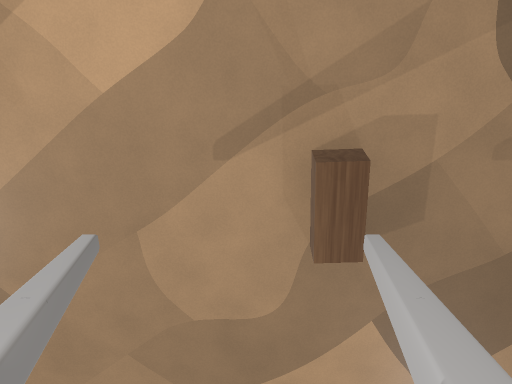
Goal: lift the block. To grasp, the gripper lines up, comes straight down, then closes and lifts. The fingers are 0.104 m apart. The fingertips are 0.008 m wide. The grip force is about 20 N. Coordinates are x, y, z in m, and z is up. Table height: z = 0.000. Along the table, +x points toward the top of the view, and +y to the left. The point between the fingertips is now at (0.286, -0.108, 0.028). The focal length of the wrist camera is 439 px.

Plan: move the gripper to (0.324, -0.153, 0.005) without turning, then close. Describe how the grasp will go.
The fingers miss it, and close on air.

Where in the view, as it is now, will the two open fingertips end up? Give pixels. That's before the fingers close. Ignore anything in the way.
(214, 130) and (472, 130)

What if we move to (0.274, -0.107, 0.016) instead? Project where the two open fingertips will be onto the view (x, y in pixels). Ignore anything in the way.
(109, 250) and (351, 250)
